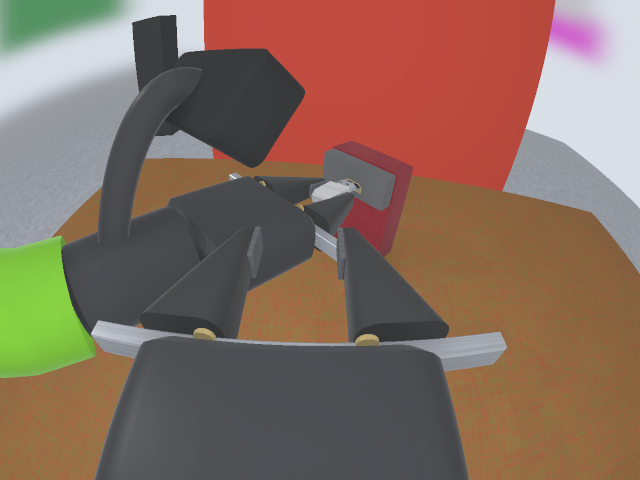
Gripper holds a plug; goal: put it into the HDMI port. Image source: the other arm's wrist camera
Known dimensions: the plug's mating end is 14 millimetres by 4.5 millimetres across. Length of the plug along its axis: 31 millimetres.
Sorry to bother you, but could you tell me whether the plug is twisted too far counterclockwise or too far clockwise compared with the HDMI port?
Counterclockwise
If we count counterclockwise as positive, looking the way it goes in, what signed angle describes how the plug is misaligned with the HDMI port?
9.0°
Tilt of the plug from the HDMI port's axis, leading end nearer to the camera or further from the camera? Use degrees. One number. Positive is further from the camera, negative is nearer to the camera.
-1.2
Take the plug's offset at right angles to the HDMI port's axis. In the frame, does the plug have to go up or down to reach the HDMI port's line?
It has to go down in the frame.
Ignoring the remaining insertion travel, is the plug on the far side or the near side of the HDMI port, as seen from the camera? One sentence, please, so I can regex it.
It is on the near side.
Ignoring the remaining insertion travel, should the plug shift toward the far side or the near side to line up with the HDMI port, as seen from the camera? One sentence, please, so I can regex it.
It should shift toward the far side.
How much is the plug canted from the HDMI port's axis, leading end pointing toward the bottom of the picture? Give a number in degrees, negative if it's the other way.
-2.8
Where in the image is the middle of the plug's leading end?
(347, 183)
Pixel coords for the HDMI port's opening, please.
(352, 185)
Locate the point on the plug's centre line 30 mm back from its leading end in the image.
(319, 200)
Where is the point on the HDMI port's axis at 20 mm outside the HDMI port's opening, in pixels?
(334, 193)
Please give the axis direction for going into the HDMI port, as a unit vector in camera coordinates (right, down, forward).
[0.70, -0.43, 0.57]
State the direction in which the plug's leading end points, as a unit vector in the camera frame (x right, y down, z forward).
[0.69, -0.47, 0.55]
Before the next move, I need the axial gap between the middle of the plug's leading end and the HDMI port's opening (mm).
5.8 mm
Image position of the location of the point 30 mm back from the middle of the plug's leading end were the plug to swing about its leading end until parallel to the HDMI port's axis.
(318, 197)
